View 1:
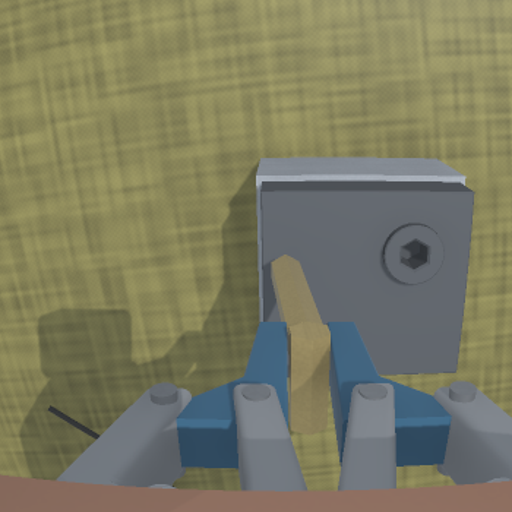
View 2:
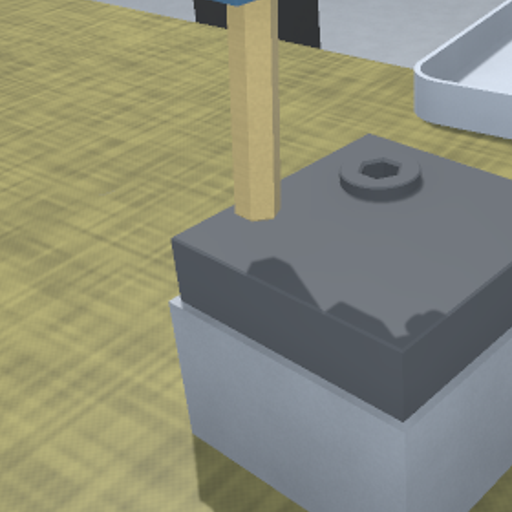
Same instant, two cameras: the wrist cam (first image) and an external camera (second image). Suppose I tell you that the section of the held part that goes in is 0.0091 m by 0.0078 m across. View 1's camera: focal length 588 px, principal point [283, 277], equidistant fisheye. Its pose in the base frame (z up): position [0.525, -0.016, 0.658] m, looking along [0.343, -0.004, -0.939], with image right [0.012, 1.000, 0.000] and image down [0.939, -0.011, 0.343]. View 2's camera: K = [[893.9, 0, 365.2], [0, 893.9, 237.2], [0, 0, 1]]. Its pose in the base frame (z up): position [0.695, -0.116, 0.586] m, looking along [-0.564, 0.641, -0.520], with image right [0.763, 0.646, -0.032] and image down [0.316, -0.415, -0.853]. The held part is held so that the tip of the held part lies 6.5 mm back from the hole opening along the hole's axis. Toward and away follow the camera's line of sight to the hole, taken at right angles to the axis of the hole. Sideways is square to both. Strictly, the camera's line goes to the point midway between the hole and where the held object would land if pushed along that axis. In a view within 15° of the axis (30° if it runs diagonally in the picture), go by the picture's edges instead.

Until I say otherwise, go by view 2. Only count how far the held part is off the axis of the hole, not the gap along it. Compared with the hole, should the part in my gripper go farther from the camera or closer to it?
It should go farther from the camera.
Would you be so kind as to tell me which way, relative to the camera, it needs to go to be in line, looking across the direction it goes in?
Away from the camera
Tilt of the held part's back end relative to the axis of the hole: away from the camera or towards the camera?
Away
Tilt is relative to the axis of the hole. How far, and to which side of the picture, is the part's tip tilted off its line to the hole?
4° to the left
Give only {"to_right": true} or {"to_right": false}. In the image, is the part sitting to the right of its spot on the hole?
{"to_right": false}
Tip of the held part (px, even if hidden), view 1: [285, 268]
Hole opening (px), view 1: [415, 255]
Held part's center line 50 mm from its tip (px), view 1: [308, 348]
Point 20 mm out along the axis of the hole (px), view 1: [430, 278]
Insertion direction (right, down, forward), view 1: [0.00, -0.34, 0.94]
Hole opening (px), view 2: [380, 168]
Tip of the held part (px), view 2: [258, 213]
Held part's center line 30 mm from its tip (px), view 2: [253, 61]
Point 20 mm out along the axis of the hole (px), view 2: [378, 84]
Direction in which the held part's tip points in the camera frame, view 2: [-0.03, 0.89, 0.46]
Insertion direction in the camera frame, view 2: [0.03, 0.85, 0.52]
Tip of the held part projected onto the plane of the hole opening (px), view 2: [261, 241]
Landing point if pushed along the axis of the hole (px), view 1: [285, 261]
